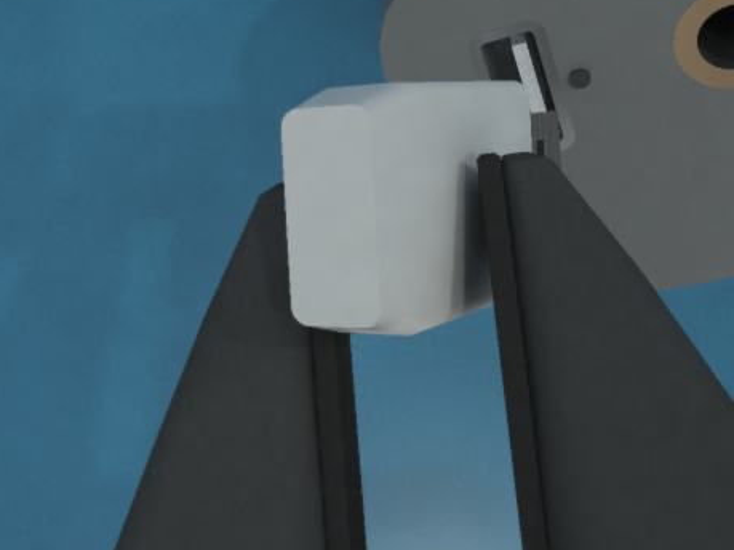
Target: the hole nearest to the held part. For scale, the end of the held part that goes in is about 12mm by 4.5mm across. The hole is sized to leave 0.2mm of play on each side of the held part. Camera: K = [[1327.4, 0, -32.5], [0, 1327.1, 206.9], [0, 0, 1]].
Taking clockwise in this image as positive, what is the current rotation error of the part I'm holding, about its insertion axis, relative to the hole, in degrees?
+8°
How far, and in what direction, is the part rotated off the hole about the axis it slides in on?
8 degrees clockwise
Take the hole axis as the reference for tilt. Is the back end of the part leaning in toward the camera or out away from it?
toward
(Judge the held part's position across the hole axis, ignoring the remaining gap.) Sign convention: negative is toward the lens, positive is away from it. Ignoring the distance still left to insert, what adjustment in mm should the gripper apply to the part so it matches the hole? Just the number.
-1.8
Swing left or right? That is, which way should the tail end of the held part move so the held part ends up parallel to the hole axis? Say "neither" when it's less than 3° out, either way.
right
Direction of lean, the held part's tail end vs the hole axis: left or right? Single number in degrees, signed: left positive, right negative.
18
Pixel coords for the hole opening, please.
[522, 92]
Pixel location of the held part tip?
[536, 178]
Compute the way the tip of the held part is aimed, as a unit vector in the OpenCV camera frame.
[0.65, -0.08, 0.75]
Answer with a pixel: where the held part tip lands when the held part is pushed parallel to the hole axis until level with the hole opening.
[526, 108]
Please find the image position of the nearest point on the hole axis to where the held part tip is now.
[531, 161]
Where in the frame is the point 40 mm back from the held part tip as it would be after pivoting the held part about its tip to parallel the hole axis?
[577, 468]
